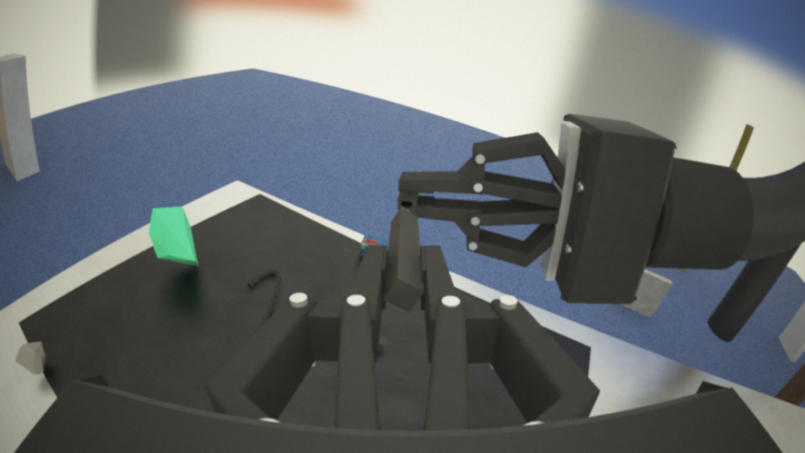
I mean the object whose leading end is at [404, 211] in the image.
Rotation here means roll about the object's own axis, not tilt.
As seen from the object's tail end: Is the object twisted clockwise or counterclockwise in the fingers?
Clockwise
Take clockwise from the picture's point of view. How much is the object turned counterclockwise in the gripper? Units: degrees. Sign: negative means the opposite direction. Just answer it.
-30
